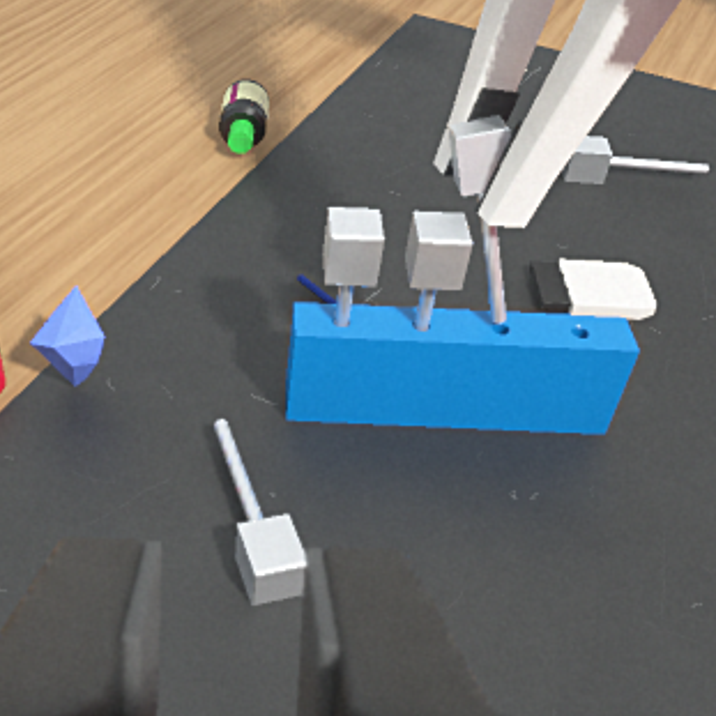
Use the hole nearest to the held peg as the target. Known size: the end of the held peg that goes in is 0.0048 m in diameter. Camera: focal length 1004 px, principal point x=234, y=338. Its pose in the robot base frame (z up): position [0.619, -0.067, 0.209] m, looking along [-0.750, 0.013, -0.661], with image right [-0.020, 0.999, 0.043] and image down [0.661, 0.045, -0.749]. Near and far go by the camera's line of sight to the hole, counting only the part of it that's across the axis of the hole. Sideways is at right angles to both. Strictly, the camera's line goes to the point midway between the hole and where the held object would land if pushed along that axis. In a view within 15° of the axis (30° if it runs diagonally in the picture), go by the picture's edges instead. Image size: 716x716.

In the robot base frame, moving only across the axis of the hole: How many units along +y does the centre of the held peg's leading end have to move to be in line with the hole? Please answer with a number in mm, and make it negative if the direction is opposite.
1.1

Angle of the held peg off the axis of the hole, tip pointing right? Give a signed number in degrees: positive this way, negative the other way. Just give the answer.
19

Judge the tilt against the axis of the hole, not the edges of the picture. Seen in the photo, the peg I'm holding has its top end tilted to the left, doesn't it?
Yes

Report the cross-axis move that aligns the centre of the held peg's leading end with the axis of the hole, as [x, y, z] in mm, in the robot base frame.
[0.9, 1.1, 0.0]

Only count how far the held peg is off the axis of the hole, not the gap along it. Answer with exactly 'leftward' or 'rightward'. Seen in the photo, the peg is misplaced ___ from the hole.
leftward

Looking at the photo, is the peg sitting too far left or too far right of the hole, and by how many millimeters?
Too far left, 1.4 mm

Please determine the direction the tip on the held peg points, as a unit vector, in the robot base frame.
[0.26, 0.25, -0.93]

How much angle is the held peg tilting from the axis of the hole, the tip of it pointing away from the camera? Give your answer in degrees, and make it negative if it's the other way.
-9
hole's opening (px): x=501, y=328
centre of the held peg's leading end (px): x=499, y=319
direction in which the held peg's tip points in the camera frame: [0.21, 0.88, 0.43]
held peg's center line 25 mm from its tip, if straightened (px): x=516, y=258
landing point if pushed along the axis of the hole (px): x=497, y=326
